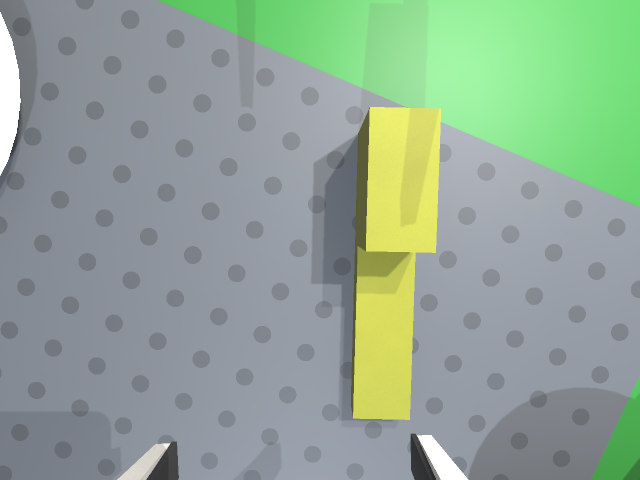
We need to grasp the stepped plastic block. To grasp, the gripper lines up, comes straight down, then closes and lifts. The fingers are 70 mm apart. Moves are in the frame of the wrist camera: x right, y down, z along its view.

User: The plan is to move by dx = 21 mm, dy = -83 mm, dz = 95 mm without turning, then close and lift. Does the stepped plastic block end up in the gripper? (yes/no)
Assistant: no

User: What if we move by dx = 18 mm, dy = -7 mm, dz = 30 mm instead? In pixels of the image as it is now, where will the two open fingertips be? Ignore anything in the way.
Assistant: (253, 398) and (439, 392)
